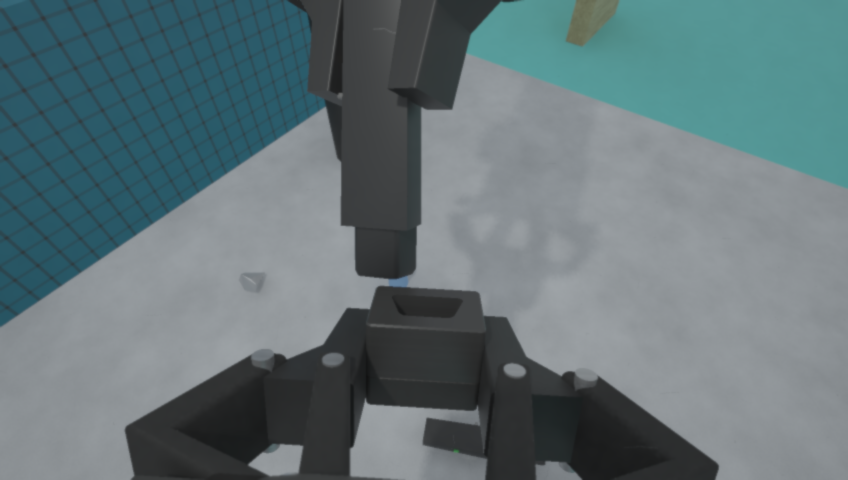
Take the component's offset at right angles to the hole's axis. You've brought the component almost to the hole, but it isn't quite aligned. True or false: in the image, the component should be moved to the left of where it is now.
False
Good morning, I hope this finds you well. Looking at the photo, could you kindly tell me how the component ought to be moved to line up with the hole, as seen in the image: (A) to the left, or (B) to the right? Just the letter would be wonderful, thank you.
B
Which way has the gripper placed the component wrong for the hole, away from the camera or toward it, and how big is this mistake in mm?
Away from the camera, 14.3 mm.
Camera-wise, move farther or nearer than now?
Nearer
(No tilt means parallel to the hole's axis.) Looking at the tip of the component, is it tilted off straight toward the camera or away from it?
Toward
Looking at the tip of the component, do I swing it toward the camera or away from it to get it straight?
Away
